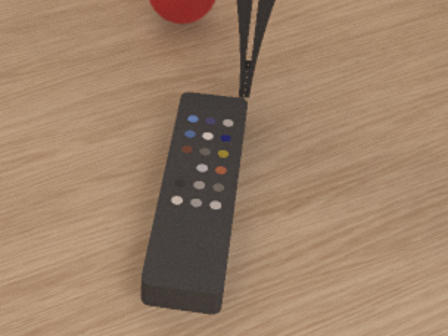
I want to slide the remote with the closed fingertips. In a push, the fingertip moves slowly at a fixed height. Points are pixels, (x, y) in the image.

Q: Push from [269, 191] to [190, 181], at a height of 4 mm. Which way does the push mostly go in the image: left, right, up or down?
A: left

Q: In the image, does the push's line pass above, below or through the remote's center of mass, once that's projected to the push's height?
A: Above it

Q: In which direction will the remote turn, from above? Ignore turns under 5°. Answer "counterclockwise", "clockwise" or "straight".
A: counterclockwise
